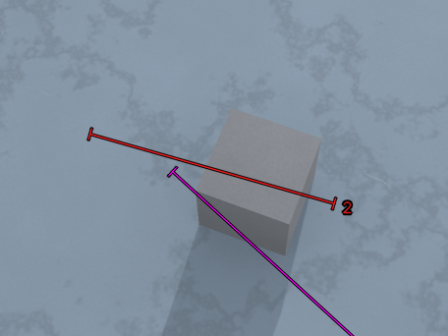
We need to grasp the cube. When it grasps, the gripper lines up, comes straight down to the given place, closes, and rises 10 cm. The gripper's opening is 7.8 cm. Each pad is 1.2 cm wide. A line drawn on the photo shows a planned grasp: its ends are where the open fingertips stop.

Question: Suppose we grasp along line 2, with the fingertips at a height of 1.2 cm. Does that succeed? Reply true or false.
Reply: true
